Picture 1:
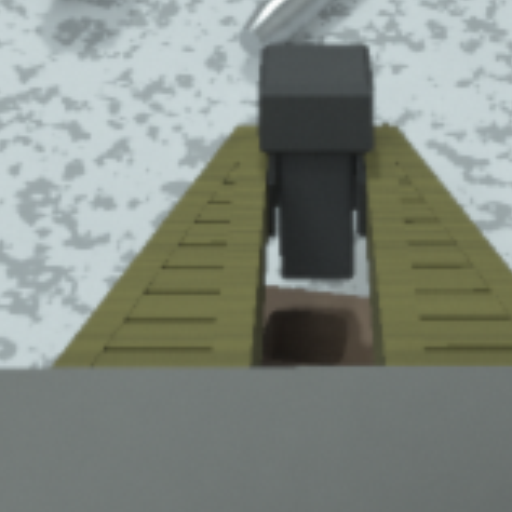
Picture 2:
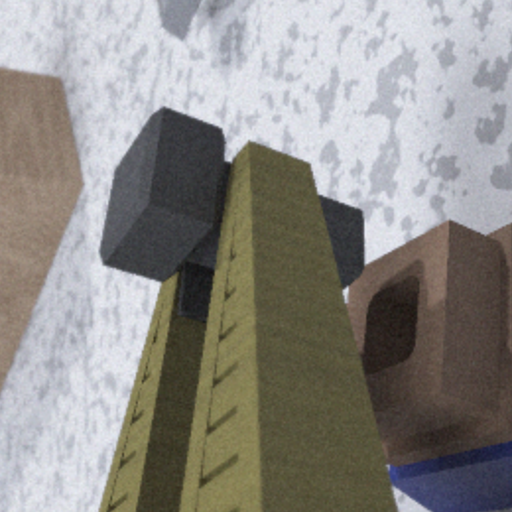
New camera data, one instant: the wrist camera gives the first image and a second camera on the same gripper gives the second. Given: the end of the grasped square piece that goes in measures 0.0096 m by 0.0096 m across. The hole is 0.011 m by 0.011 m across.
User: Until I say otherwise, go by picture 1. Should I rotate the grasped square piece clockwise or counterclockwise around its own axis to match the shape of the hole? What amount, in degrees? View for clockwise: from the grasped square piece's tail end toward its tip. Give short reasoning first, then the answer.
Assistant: Across its tip, its midline runs from (280, 259) to (353, 259)
Matched to the hole, that would run from (281, 256) to (353, 262)
So it's rolled about 9° counterclockwise
Final answer: clockwise, 9°
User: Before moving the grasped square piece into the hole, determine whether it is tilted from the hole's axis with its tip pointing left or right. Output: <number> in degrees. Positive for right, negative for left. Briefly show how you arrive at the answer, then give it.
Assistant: Tip at (317, 259)
20 mm back along its center line: (316, 125)
If it were straight, that would be at (322, 122)
The difference has a component of 6.4 px left
At about 8.12 px/mm, that's 6.4 / 8.12 = 0.8 mm
Its tail end leans asin(0.8 / 20) = 2° that way, so its tip points right
Final answer: 2
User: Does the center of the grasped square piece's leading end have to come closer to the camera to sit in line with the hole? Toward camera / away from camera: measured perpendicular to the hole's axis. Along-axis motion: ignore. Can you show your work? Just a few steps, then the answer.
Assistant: Picture 1: tip at (317, 259), hole at (304, 336)
Picture 2: tip at (343, 256), hole at (390, 325)
Let g be the gap along the axis, d the offset away from picture 1's camera, and s the offset to the right in picture 1
s ≈ 1.2 mm
In picture 1 it looks 10.1 mm out along the axis: 0.8 g + 0.6 d = 10.1
In picture 2 it looks -5.8 mm across the axis (down is positive): -0.82 d - 0.57 s = -5.8
Solving: g = 7.9 mm, d = 6.2 mm
Final answer: yes
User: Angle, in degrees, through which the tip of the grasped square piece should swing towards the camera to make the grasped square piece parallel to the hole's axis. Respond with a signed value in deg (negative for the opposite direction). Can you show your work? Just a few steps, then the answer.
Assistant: If it were straight, the grasped square piece would be seen about 57° from end-on
It's seen about 55° from end-on
Its tail end leans 57 - 55 = 2° closer to the camera, so its tip points farther from the camera
Final answer: 2
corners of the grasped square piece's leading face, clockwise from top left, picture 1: (281, 239), (352, 238), (354, 280), (279, 281)
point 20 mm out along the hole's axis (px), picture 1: (309, 203)
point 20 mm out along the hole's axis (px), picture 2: (247, 272)
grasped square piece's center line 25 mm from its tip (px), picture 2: (153, 192)
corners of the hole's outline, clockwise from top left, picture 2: (368, 296), (420, 270), (414, 357), (360, 378)
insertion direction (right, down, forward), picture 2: [0.85, 0.37, 0.37]
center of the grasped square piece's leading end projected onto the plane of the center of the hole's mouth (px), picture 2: (395, 277)
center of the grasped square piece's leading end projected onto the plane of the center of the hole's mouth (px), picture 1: (315, 308)
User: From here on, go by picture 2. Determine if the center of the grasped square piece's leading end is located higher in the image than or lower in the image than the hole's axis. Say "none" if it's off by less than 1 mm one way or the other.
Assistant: higher
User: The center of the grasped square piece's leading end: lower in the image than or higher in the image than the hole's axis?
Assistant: higher
